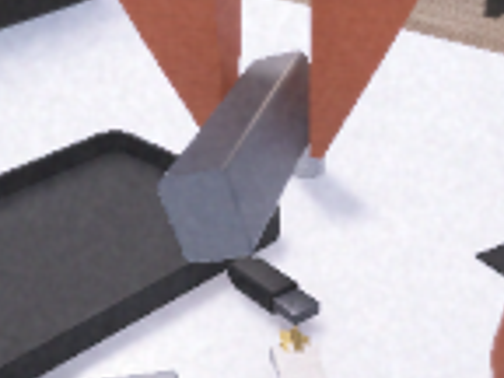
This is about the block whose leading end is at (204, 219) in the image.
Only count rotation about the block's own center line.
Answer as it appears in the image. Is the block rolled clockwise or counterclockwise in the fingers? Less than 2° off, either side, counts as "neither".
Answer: Counterclockwise

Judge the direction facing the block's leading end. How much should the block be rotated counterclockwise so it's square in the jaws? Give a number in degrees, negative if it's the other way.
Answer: -18

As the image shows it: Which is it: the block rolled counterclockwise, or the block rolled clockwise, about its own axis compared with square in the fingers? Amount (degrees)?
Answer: Counterclockwise, 18°

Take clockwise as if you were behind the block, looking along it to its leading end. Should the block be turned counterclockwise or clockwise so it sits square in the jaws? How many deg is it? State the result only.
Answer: Counterclockwise, 18°
